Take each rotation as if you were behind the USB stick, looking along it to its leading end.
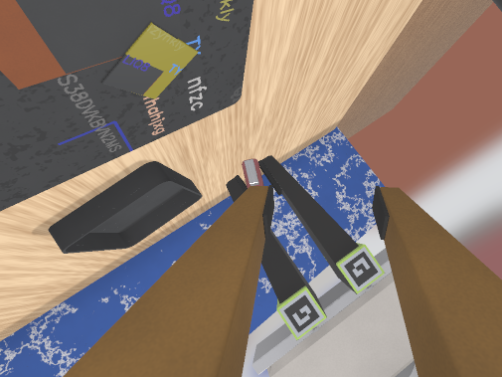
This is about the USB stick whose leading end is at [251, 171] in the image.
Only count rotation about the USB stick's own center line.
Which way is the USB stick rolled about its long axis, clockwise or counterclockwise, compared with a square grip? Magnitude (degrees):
Counterclockwise, 20 degrees
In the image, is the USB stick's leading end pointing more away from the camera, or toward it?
Toward
